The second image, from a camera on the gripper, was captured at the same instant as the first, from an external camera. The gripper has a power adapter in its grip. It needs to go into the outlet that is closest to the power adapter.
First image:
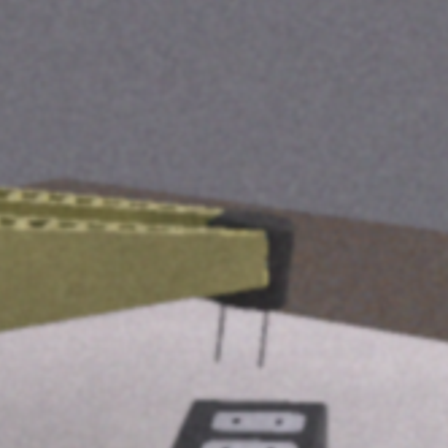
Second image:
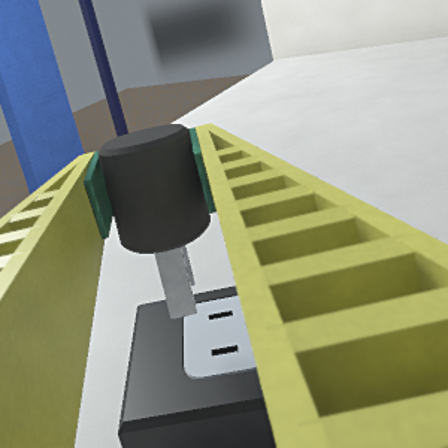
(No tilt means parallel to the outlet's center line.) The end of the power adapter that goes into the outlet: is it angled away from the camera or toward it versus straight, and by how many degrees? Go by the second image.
Toward the camera, 7°
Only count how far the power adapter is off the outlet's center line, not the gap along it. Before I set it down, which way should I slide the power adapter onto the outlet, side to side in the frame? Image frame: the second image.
Right
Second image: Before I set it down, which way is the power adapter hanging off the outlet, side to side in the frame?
Left
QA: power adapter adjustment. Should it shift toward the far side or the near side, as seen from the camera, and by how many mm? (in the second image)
Far side, 5.0 mm
